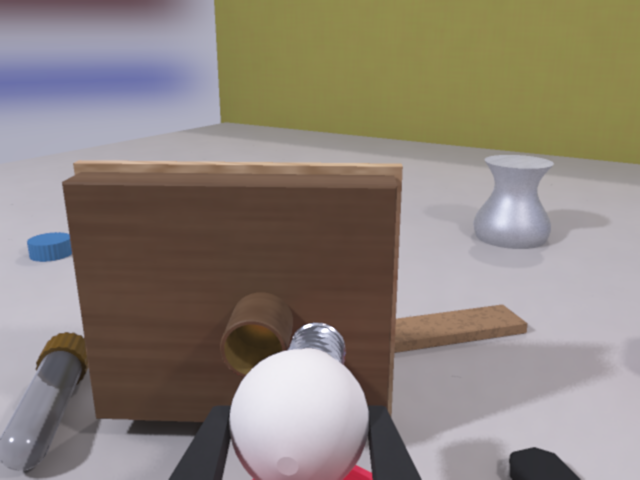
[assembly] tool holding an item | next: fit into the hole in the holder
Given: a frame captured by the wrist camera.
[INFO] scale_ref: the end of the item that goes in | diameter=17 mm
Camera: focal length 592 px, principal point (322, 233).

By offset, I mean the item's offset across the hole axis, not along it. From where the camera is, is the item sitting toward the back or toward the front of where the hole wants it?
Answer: front

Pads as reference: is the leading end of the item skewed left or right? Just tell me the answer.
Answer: right

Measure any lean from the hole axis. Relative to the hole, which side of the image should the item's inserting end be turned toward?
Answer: Left

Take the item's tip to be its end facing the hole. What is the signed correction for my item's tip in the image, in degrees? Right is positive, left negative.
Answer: -4°

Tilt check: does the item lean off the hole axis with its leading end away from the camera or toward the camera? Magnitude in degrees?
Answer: 0°

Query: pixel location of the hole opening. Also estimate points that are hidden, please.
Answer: (253, 350)

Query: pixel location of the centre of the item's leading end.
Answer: (318, 346)

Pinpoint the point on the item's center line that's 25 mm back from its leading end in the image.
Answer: (306, 392)

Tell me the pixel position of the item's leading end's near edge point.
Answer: (323, 324)

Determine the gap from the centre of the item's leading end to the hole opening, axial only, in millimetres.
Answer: 3.9

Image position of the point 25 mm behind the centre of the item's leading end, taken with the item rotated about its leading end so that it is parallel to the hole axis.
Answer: (313, 394)

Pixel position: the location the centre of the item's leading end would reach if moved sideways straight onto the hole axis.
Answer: (251, 357)

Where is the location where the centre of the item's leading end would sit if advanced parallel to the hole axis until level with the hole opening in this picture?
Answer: (319, 340)

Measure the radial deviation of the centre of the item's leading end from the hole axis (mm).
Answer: 21.1

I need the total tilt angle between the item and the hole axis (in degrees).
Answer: 4
